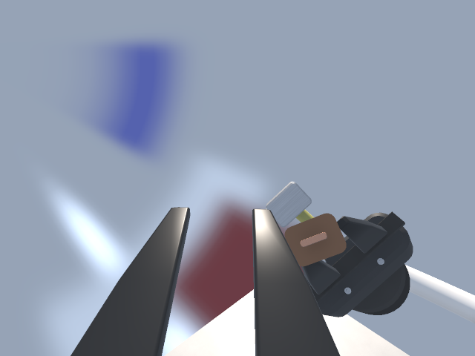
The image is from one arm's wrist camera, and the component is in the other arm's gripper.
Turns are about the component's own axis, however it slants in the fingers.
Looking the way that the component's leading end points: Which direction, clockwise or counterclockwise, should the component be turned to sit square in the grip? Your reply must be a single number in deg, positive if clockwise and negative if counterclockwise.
21
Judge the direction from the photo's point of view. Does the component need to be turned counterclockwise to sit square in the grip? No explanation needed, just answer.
Yes
